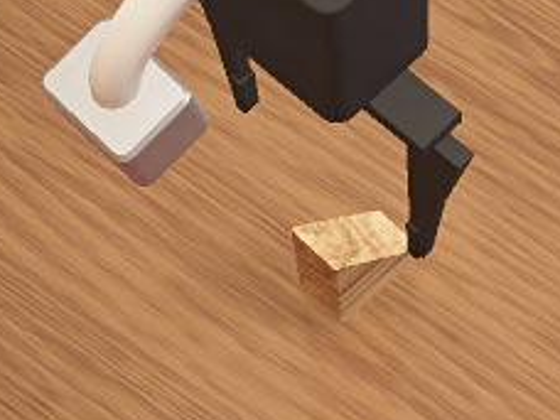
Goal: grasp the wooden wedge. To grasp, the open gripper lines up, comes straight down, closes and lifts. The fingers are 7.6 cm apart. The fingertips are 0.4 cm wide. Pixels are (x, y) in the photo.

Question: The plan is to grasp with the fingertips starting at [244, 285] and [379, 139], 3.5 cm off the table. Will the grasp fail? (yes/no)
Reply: yes
